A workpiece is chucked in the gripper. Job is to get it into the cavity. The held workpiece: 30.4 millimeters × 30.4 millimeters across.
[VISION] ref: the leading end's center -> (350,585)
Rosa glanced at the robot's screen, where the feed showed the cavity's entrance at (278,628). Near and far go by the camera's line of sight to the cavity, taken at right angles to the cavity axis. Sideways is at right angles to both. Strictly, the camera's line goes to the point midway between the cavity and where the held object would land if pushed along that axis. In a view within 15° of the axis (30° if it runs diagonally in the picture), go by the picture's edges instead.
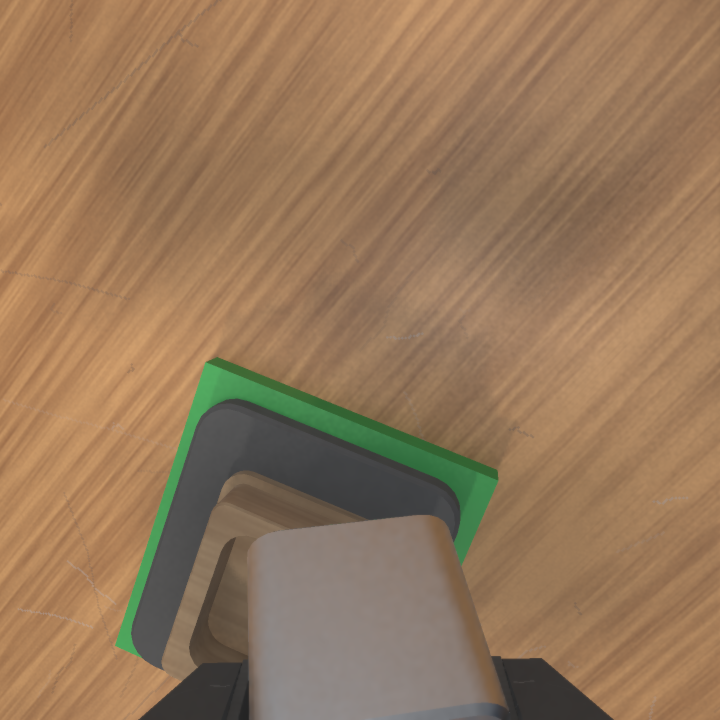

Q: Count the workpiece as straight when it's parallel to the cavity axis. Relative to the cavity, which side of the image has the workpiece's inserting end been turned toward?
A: Left
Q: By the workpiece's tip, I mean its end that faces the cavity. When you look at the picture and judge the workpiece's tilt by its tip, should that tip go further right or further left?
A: The tip should go further right.
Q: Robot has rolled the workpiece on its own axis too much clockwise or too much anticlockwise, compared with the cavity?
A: anticlockwise
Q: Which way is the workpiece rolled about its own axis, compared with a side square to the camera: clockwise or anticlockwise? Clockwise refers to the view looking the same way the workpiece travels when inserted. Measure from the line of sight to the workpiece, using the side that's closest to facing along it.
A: clockwise
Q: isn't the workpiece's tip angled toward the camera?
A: yes
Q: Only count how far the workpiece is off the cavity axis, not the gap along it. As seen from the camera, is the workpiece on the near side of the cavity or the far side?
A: near
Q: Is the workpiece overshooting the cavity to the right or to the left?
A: right
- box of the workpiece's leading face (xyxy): [250, 511, 443, 650]
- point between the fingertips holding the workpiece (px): (372,682)
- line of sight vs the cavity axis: 35°
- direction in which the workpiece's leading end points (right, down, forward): [-0.14, -0.55, 0.82]
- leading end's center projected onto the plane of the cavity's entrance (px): (367,539)
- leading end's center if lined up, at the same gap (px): (249,685)
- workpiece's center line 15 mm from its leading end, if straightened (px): (330,637)
